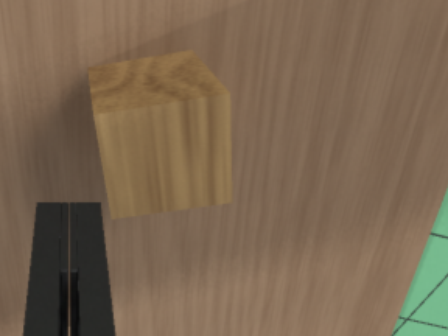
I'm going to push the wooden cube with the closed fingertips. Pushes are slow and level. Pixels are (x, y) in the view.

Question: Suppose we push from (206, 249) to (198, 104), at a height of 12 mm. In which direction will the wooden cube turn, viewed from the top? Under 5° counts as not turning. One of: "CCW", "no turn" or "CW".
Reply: CCW
